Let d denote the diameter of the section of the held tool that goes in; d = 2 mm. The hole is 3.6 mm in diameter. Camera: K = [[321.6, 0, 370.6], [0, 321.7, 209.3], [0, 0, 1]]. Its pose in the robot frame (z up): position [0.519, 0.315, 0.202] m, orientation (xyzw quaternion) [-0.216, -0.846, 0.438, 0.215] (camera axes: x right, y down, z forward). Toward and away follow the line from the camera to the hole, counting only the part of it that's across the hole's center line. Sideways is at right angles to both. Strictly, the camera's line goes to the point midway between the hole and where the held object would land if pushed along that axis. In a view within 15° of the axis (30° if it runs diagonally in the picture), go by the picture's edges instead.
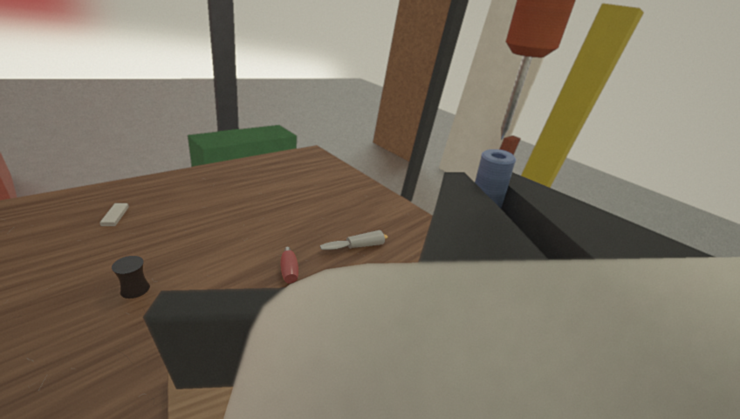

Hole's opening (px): (499, 155)
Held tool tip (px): (501, 139)
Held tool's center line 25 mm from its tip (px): (537, 23)
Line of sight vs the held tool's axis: 71.1°
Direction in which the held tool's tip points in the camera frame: [-0.07, 0.82, 0.56]
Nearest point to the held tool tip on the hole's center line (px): (502, 143)
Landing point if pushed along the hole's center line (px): (498, 151)

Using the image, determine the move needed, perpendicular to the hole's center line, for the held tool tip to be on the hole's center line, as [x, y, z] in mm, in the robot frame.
[1.9, 1.7, -0.2]

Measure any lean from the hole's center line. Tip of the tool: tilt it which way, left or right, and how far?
2.1° to the right

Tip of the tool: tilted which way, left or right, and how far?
2.1° to the left

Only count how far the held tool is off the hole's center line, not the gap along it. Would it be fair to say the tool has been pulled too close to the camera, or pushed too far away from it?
pushed

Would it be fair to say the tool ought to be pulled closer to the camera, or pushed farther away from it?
pulled

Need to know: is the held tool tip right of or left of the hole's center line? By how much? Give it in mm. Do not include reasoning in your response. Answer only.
Left, 0.4 mm

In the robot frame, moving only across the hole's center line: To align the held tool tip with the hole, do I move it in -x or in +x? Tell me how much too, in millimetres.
+x, 1.9 mm

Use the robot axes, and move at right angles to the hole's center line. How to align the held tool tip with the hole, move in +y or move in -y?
+y

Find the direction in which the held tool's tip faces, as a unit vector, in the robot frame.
[-0.11, 0.03, -0.99]
